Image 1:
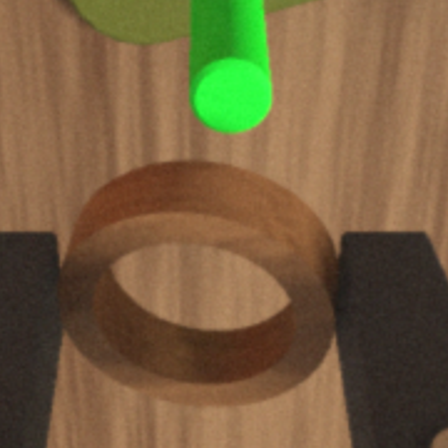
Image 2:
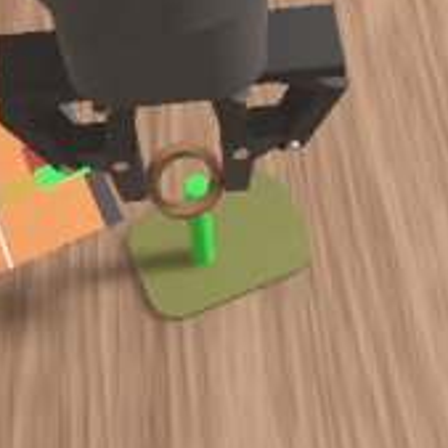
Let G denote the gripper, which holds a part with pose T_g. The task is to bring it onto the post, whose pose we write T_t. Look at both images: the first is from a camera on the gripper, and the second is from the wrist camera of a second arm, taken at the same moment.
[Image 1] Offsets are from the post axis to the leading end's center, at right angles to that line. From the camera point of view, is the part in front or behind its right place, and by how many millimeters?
Behind, 7.5 mm

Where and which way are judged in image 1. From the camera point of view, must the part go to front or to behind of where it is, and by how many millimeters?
To front, 7.5 mm

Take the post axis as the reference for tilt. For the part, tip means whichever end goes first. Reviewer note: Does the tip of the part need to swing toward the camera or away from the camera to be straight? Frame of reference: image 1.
The tip needs to swing 8° away from the camera.

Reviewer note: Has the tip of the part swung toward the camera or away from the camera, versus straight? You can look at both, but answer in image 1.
The tip has swung 8° toward the camera.

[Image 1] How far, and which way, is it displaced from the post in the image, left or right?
2.8 mm left

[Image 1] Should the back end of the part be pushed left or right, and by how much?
Right, 8°
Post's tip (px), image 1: (230, 99)
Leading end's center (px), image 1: (204, 263)
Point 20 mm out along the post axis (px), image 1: (235, 212)
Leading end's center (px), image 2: (186, 183)
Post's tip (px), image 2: (195, 185)
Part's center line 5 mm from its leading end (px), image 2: (183, 178)
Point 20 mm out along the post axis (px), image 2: (192, 157)
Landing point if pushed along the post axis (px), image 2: (189, 206)
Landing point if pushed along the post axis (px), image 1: (203, 166)

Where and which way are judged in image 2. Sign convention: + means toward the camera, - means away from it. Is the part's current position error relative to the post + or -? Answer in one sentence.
The error is +.

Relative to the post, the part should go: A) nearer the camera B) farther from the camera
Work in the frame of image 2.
B
